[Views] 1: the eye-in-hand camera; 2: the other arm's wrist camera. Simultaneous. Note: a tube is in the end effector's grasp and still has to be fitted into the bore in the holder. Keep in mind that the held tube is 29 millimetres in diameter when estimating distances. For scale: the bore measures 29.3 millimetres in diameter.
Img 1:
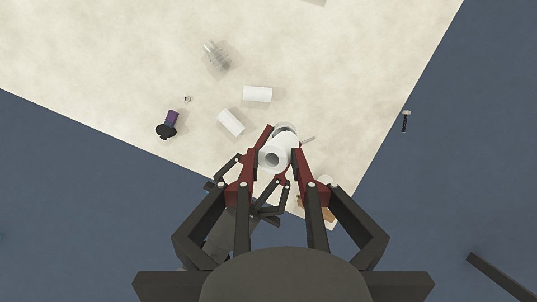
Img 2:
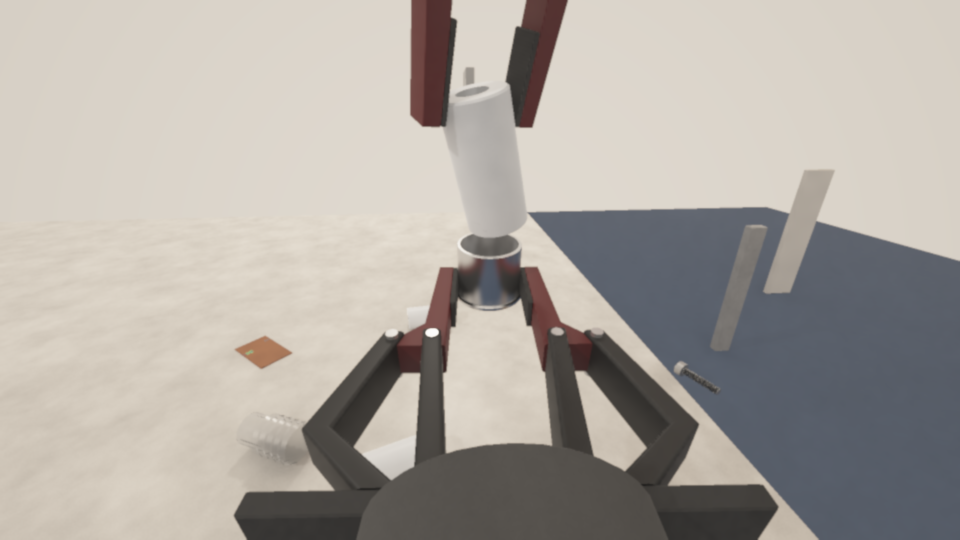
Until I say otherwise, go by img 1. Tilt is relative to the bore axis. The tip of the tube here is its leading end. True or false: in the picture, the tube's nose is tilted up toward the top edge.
True
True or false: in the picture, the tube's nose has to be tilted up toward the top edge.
False
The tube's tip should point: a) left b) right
a
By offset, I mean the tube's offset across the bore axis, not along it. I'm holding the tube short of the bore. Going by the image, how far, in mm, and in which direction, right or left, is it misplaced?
3 mm, right
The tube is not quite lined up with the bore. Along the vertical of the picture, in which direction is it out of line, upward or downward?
Downward
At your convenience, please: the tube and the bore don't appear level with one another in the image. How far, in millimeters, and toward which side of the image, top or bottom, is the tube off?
Toward the bottom, 2 mm
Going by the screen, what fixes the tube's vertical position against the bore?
Bring it higher
